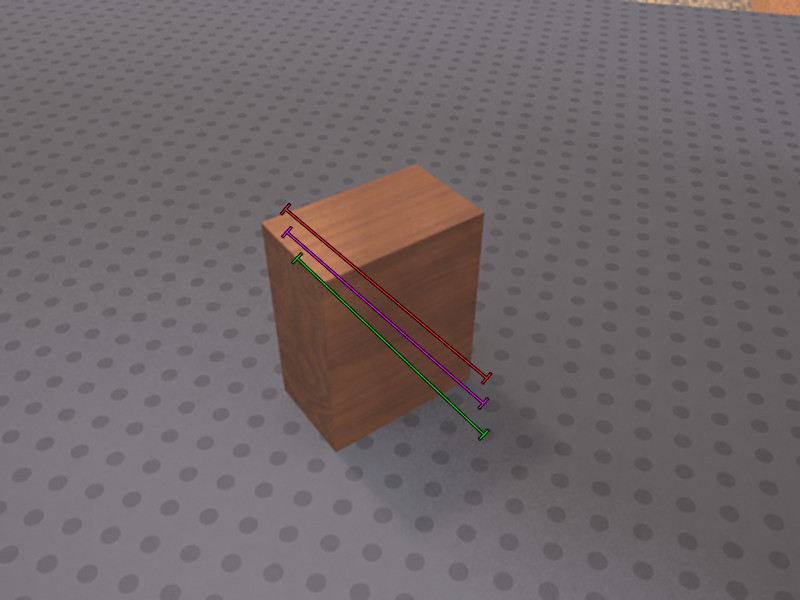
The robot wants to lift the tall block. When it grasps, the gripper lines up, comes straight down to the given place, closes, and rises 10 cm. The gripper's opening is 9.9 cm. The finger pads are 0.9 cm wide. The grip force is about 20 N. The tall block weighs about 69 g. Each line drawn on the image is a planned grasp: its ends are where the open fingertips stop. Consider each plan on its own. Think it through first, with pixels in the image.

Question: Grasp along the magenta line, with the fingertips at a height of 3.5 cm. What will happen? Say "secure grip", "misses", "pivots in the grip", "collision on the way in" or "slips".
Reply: Open fingertips: (286, 232) and (483, 403)
Way in: clear.
The fingers overlap it by 3.3 cm from their tips.
Width at the pads: 3.1 cm
Once gripped, the pads press on it head-on.
Weight: about 69 g
Center of mass: (376, 308), 0.1 cm horizontally from the middle of where it's gripped
The pads can hold that.
Answer: secure grip

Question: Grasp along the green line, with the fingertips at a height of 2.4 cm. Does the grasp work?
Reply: Open fingertips: (297, 258) and (483, 434)
Way in: clear.
The fingers overlap it by 4.4 cm from their tips.
Width at the pads: 3.1 cm
Once gripped, the pads press on it head-on.
Weight: about 69 g
Center of mass: (376, 308), 0.1 cm horizontally from the middle of where it's gripped
The pads can hold that.
Answer: Yes.
